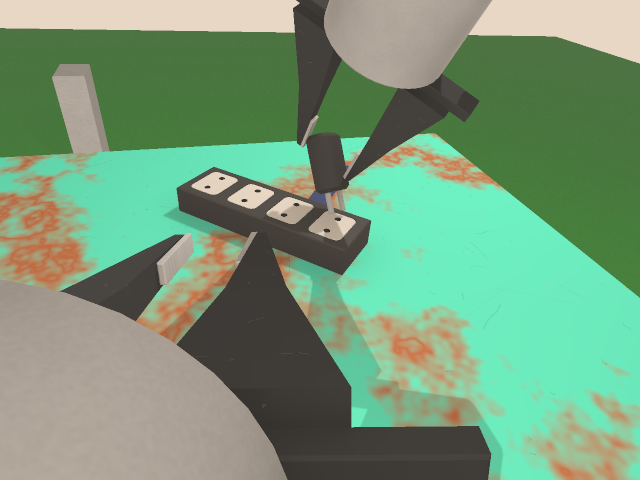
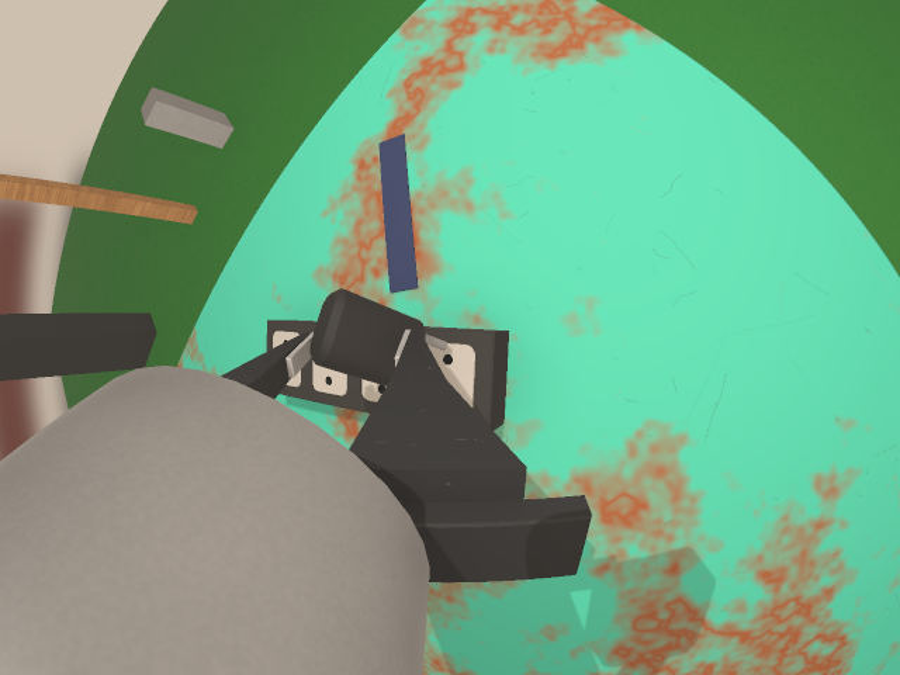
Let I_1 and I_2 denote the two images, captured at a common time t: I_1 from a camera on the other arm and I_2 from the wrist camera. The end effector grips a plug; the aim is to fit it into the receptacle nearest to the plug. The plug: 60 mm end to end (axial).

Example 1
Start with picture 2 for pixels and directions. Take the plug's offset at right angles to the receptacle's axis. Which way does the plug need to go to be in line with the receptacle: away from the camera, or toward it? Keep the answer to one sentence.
It needs to go away from the camera.
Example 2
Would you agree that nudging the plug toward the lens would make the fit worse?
Yes
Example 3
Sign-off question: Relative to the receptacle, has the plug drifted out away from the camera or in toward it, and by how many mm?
In toward the camera, 2.2 mm
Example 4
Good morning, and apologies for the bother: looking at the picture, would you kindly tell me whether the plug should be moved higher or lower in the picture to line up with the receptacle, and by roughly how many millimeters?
Lower, by 6.8 mm
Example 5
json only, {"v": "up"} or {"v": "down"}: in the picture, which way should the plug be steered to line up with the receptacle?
{"v": "down"}
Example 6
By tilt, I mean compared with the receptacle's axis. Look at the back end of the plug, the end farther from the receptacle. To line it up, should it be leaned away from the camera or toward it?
Toward it
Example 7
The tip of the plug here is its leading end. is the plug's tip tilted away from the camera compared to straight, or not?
no
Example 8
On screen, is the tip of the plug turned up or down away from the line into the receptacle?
down
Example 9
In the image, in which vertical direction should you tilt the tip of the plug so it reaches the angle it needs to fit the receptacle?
Up
